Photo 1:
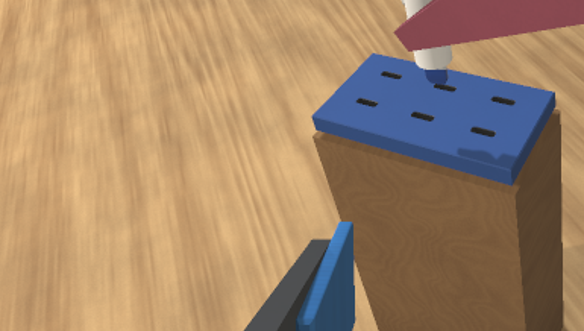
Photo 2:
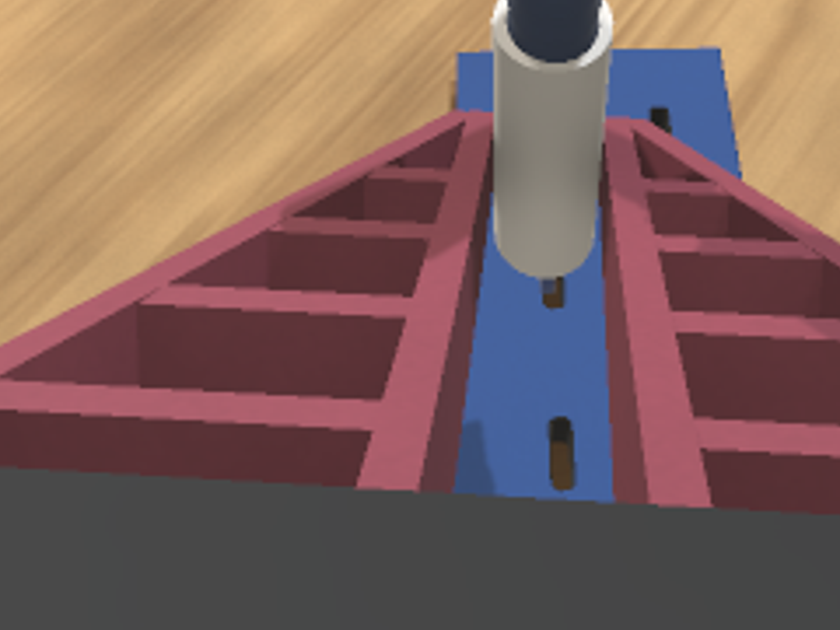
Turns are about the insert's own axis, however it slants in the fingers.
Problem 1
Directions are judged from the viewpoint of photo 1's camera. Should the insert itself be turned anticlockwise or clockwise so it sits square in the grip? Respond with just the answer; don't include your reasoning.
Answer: Clockwise
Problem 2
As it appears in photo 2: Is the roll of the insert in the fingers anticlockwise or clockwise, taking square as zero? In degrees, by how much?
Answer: Anticlockwise, 12°
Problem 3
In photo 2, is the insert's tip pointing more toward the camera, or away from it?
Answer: Away
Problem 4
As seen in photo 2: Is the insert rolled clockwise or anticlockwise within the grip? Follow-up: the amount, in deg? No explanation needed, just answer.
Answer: Anticlockwise, 12°
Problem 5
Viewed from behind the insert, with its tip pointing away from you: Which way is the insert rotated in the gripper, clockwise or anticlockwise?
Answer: Anticlockwise
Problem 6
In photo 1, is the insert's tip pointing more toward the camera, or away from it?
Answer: Away
